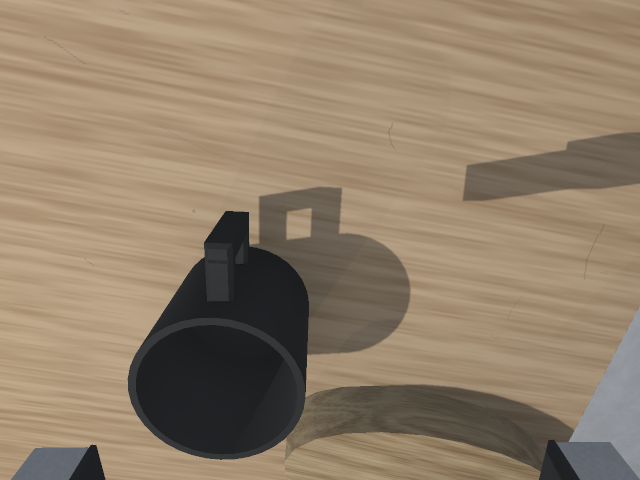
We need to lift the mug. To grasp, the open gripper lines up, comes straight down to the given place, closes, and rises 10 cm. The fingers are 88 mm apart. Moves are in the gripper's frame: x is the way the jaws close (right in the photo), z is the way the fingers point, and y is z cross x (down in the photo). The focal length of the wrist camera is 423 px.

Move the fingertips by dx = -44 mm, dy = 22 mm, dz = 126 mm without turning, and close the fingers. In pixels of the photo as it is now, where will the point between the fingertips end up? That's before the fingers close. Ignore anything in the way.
(232, 285)

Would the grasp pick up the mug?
Yes.

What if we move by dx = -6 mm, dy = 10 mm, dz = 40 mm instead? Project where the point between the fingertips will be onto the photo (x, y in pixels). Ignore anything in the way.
(301, 381)
